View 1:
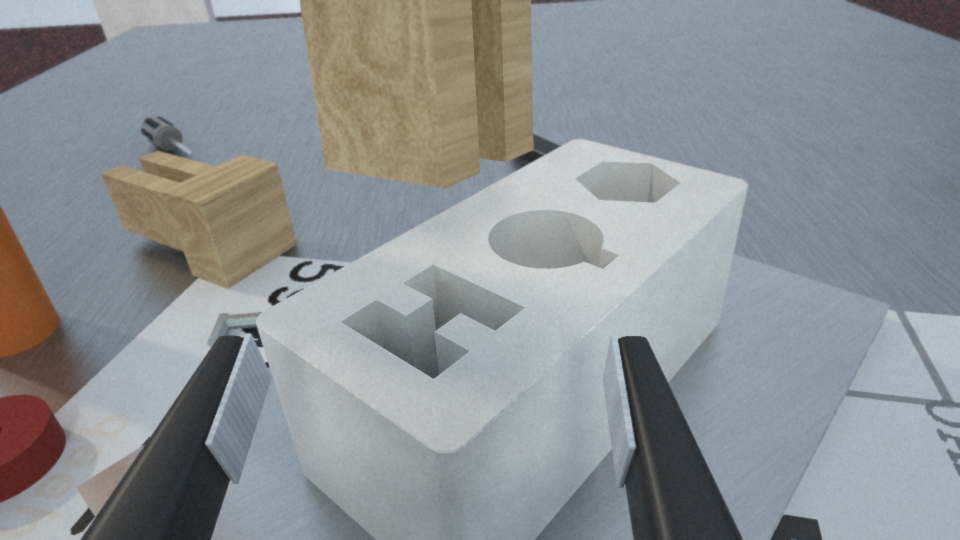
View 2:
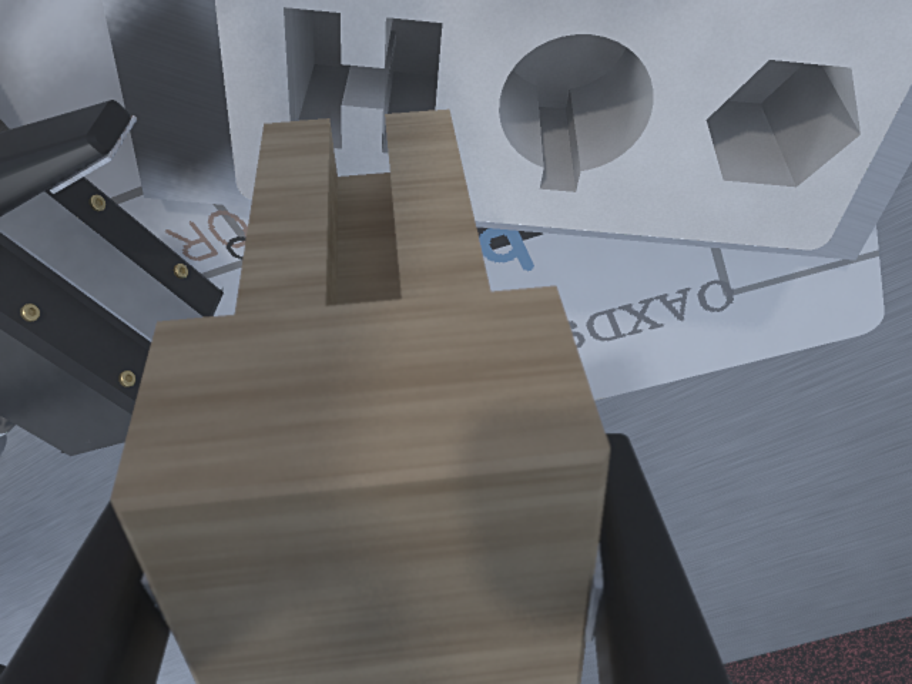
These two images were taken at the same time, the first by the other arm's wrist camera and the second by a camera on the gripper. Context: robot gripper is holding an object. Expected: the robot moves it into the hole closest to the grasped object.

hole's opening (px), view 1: [433, 314]
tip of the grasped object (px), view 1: [432, 159]
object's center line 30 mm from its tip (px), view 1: [421, 37]
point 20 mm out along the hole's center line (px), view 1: [427, 258]
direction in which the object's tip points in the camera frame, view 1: [0.05, 0.91, 0.41]
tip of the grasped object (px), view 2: [366, 197]
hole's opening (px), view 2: [362, 87]
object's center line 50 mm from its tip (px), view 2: [373, 340]
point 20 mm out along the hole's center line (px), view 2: [354, 128]
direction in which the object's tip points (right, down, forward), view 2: [-0.10, -0.64, 0.76]
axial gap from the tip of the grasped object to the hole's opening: 47.7 mm
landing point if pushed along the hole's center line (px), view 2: [384, 88]
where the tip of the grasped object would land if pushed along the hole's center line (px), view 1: [446, 304]
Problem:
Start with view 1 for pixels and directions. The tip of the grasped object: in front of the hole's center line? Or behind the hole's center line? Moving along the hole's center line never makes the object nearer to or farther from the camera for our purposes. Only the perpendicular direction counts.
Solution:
behind
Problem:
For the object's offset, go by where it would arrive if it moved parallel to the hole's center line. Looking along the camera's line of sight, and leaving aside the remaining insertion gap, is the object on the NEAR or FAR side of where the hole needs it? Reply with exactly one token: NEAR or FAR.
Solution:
FAR
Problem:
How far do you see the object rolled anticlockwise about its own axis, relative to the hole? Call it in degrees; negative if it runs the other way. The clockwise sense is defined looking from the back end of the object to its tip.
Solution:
7
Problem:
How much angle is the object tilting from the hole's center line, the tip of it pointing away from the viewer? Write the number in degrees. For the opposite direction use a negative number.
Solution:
-9
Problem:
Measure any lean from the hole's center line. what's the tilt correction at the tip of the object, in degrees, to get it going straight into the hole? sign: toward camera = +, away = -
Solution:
-9°
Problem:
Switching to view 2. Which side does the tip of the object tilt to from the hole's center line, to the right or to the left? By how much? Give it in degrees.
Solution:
left, 6 degrees
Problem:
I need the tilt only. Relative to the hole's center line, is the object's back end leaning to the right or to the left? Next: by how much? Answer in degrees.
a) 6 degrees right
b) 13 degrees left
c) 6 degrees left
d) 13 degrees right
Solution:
a
